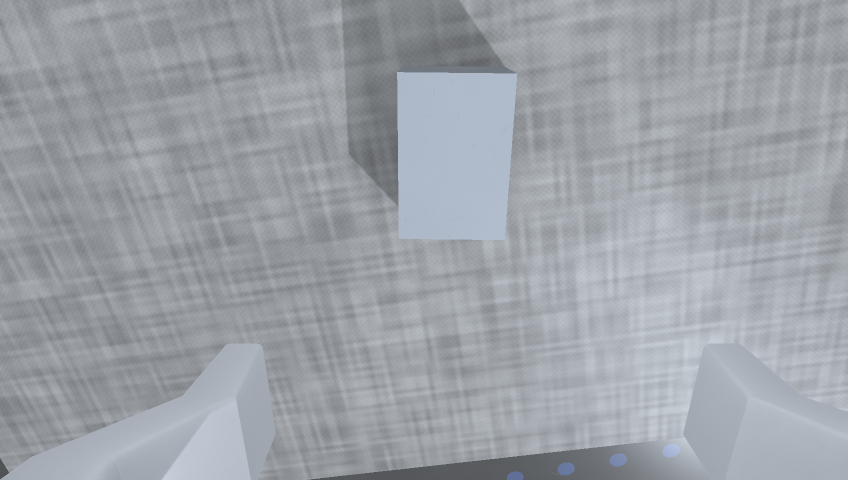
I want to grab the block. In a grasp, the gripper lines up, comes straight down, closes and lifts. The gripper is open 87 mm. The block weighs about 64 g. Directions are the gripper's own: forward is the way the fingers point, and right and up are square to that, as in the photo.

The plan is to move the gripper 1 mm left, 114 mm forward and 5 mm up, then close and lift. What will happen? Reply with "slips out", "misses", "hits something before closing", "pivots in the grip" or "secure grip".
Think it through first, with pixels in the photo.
Open fingertips: [346, 199] and [560, 198]
Their height above the table: 8 mm
Way in: clear.
The fingers overlap it by 22 mm from their tips.
Width at the pads: 39 mm
Once gripped, the pads press on it head-on.
Weight: about 64 g
Center of mass: [452, 151], 23 mm horizontally from the middle of where it's gripped
The pads can hold that.
Answer: secure grip
